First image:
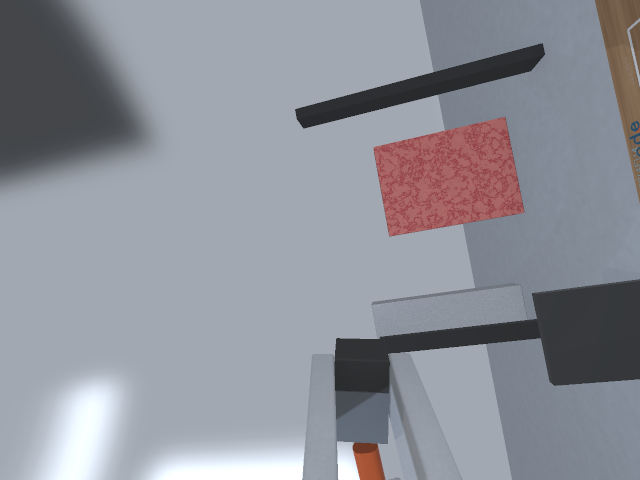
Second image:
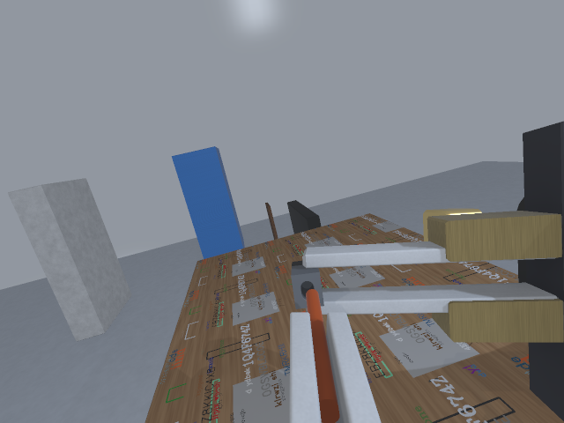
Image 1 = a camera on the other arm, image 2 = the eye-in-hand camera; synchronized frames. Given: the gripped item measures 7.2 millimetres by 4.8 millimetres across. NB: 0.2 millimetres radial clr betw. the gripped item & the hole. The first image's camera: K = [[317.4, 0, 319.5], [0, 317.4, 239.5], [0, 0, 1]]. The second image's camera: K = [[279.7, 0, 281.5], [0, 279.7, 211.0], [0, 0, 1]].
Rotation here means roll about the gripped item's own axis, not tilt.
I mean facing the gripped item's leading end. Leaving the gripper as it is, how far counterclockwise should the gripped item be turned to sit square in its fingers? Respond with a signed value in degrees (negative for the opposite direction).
8
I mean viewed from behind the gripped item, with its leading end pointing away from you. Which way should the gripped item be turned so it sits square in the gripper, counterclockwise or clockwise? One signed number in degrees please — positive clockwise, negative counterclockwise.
8
